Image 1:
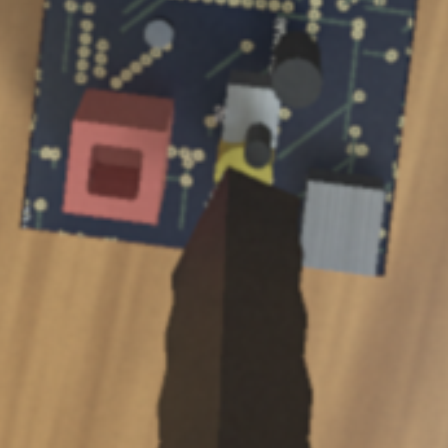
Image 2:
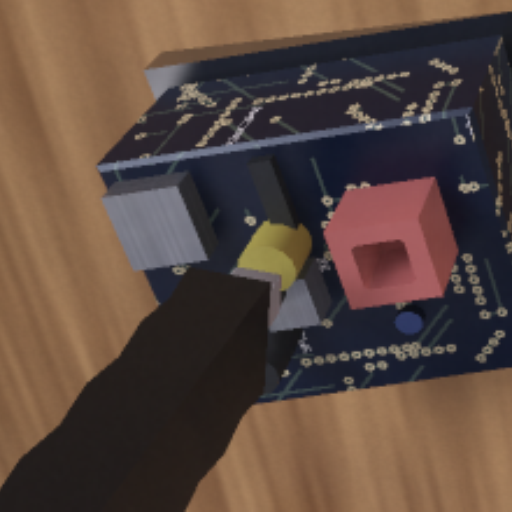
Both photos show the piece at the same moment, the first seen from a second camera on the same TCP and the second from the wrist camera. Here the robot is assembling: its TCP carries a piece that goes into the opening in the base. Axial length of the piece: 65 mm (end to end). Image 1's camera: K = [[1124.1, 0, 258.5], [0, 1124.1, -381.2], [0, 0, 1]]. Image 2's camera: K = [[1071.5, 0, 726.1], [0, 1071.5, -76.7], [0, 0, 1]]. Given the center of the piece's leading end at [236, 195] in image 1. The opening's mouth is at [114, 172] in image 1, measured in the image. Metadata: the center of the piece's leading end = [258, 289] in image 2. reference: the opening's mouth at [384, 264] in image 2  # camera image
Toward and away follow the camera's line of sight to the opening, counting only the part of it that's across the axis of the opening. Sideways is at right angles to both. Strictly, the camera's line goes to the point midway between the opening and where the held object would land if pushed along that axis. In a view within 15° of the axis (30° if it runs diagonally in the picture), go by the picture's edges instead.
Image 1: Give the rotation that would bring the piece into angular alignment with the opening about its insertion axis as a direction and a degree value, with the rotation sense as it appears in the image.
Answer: anticlockwise 19.6 deg

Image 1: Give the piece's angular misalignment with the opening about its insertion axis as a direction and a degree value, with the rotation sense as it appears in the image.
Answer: clockwise 19.6 deg

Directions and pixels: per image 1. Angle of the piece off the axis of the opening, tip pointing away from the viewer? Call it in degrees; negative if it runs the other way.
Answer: -4.2

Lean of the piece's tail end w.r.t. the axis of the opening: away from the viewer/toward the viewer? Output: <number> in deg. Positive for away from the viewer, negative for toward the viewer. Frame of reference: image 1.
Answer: +4.2

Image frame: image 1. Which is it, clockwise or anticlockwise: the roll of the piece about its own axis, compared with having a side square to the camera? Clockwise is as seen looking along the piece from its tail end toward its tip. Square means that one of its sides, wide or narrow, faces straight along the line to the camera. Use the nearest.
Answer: Clockwise

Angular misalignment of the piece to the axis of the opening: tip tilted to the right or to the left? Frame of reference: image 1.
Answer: Left

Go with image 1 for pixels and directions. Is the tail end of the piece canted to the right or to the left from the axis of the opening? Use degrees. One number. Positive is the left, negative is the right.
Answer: -3.3
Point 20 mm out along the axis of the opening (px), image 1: [81, 278]
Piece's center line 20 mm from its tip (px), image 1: [233, 323]
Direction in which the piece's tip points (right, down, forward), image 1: [-0.01, -0.12, 0.99]
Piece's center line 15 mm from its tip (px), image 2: [189, 381]
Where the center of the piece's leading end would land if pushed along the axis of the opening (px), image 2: [262, 282]
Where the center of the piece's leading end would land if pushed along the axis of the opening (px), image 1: [236, 189]
